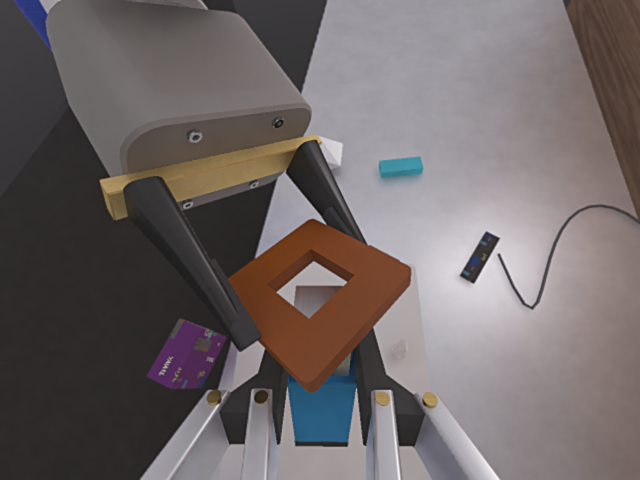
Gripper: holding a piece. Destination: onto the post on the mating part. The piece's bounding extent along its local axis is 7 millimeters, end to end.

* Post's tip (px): (322, 306)
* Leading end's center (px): (313, 292)
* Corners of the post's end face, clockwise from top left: (295, 285), (349, 285), (353, 331), (291, 330)
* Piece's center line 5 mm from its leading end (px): (311, 283)
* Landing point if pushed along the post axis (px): (313, 302)
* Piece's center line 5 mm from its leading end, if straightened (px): (313, 282)
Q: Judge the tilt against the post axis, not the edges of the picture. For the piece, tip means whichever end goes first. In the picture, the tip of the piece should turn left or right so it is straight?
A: left
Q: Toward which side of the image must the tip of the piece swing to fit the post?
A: Left
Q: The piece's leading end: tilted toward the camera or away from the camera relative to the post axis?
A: Away
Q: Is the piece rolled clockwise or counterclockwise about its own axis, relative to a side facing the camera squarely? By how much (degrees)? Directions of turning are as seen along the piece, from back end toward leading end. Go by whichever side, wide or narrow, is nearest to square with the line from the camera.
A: Counterclockwise, 32°
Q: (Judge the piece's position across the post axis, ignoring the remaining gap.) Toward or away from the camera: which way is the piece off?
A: Away from the camera
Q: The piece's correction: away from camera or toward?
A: Toward the camera.
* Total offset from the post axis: 4.1 mm
